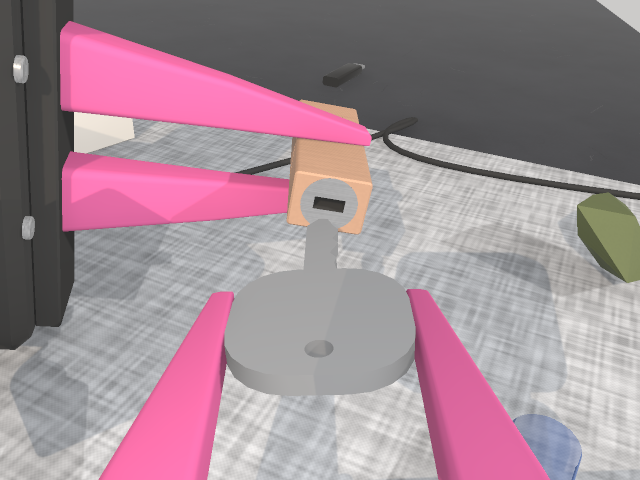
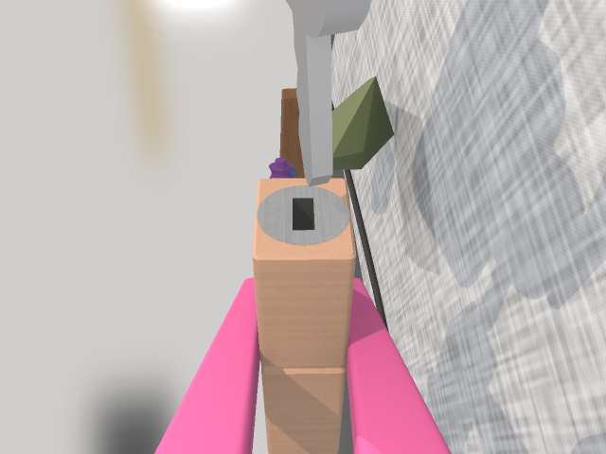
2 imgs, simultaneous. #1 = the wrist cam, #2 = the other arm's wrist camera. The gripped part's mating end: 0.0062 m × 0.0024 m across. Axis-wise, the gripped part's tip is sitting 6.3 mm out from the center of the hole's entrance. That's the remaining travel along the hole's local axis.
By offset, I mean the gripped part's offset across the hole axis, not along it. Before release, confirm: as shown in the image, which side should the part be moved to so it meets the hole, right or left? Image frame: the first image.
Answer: Right

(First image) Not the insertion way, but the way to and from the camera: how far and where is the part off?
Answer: 1.3 mm too far from the camera

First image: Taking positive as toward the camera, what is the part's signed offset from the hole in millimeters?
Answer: -1.3 mm

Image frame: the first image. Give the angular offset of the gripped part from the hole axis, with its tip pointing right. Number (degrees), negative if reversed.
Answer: 2

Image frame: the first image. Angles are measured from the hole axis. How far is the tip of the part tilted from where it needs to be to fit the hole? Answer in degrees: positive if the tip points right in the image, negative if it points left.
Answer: +2°

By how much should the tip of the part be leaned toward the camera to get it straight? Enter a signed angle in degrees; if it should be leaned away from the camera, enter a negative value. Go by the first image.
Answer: 3°

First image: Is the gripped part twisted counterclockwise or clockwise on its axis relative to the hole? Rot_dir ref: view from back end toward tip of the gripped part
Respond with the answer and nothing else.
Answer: counterclockwise
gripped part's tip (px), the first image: x=323, y=224
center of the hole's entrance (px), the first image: x=329, y=204
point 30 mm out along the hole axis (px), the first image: x=334, y=285
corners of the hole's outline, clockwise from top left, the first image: x=314, y=196, x=345, y=201, x=342, y=212, x=312, y=208
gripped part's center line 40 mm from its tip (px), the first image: x=319, y=343
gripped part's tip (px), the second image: x=316, y=180
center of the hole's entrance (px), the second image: x=303, y=213
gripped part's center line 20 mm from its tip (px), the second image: x=310, y=21
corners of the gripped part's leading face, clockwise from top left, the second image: x=304, y=177, x=323, y=173, x=328, y=182, x=308, y=186
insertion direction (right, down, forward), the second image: [0.00, 0.75, 0.66]
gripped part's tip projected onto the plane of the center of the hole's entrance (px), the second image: x=315, y=219
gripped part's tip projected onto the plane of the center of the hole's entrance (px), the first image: x=322, y=210

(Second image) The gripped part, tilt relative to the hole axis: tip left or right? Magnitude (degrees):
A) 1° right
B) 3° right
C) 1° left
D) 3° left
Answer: B
